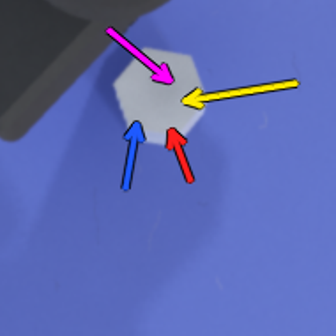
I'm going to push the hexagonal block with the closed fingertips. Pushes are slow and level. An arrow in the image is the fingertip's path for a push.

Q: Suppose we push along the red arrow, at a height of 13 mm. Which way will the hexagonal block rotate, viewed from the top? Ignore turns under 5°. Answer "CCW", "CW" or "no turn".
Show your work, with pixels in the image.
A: The push goes from (190, 180) to (171, 131).
In the image, it goes mostly up.
The center of mass is at (160, 99).
The push's line passes through the center of mass.
Pushing up, through the center of mass, slides it with almost no turn.
Answer: no turn
